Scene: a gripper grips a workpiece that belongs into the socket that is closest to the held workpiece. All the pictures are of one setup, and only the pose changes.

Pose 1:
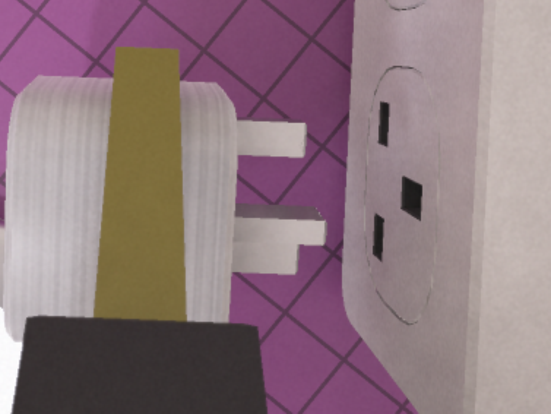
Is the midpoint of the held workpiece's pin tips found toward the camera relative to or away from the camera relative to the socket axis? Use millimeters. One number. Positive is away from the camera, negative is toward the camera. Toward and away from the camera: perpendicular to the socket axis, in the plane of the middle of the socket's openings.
-6.2

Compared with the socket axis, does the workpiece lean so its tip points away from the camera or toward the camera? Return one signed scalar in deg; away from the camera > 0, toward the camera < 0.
0

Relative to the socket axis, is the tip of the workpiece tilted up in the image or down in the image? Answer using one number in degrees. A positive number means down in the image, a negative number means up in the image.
0

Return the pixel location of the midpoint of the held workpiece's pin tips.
(311, 211)

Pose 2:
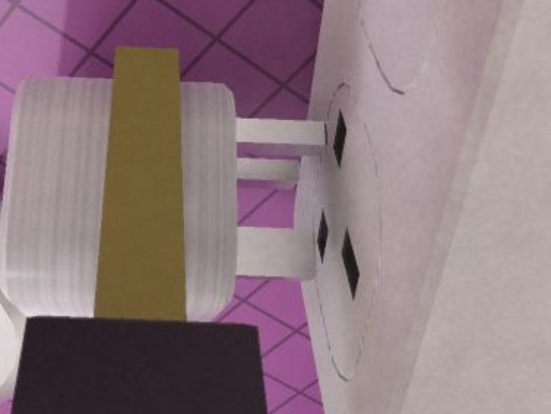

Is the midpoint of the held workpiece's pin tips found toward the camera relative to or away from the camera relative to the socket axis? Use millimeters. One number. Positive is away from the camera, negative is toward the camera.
8.0

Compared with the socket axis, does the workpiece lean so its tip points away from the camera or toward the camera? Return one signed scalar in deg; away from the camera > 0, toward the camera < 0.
2

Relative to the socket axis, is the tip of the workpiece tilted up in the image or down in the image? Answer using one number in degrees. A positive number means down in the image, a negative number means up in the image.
1

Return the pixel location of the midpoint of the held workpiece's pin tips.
(311, 211)

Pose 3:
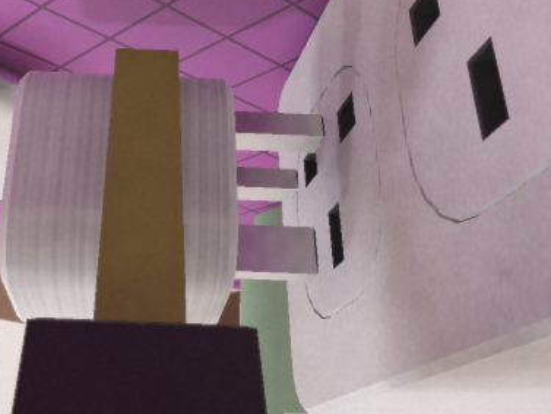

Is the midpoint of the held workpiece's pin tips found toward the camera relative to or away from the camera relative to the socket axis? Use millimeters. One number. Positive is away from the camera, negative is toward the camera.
-1.3

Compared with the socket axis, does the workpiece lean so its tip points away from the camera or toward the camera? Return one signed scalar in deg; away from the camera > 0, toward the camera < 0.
-4

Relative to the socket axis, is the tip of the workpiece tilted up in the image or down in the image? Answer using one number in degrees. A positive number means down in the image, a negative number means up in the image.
-1

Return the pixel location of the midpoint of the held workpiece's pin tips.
(311, 211)

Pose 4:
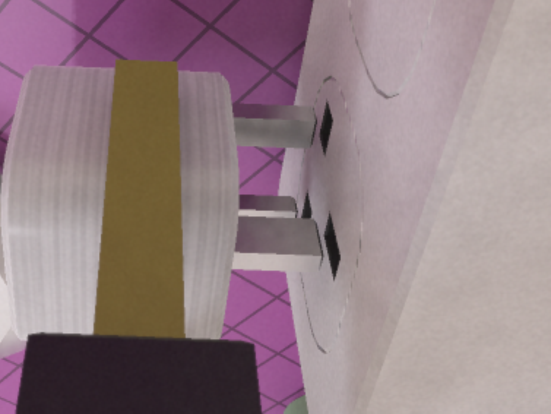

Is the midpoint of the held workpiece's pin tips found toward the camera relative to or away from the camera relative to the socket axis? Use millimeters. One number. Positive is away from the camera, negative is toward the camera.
0.0

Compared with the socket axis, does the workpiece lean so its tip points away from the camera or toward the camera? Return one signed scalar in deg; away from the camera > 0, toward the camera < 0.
0

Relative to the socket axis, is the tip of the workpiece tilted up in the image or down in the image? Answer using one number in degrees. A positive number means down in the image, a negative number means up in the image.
0

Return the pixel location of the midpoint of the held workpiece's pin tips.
(311, 211)

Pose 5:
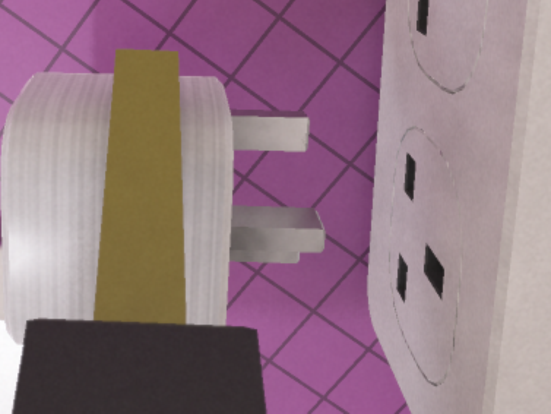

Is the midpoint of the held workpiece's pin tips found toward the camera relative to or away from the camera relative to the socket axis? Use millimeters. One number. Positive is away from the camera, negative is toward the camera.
-15.7

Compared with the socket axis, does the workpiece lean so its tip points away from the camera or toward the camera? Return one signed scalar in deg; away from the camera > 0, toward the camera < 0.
1

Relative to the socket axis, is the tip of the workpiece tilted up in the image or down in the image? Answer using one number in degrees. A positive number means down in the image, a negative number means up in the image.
1

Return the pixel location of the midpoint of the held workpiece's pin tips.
(312, 210)

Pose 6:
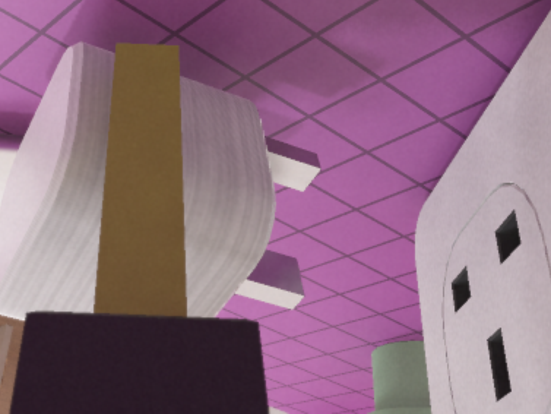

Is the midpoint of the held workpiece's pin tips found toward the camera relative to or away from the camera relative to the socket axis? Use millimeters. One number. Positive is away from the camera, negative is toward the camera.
9.1

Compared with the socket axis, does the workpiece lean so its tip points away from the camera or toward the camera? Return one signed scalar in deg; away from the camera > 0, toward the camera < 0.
20

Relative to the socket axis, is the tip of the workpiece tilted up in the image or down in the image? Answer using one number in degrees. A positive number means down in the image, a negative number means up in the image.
8

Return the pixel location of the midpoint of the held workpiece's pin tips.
(290, 250)

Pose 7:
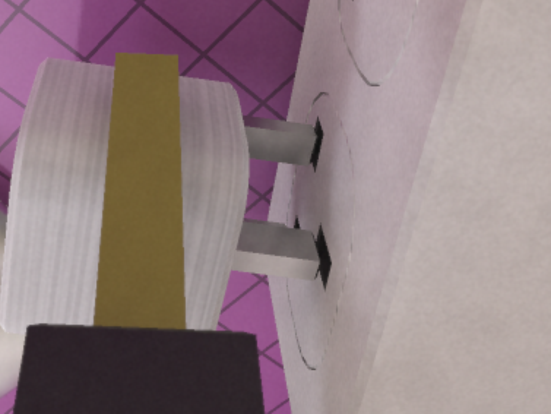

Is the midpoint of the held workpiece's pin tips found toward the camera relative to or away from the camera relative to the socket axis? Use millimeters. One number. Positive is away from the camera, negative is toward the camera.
0.5

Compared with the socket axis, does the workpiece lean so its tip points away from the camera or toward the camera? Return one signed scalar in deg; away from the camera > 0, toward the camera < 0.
2

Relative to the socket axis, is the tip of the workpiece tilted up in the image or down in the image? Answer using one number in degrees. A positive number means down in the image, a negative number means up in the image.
3

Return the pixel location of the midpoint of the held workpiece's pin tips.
(307, 227)

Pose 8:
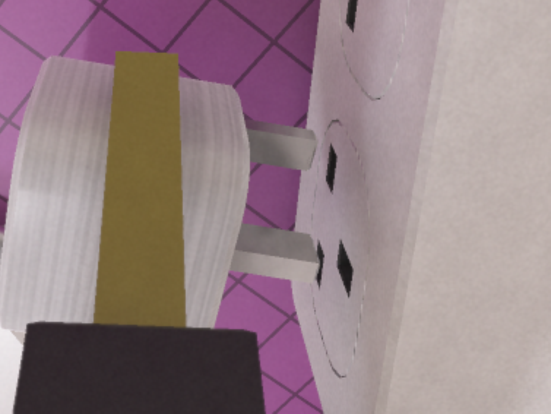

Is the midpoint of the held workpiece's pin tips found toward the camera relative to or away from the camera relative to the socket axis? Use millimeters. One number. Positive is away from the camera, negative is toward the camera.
-12.1

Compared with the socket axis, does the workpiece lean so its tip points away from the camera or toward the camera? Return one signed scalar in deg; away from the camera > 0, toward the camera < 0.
4

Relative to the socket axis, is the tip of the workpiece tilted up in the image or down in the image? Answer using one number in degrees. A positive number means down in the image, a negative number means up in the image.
7

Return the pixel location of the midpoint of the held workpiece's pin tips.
(306, 232)
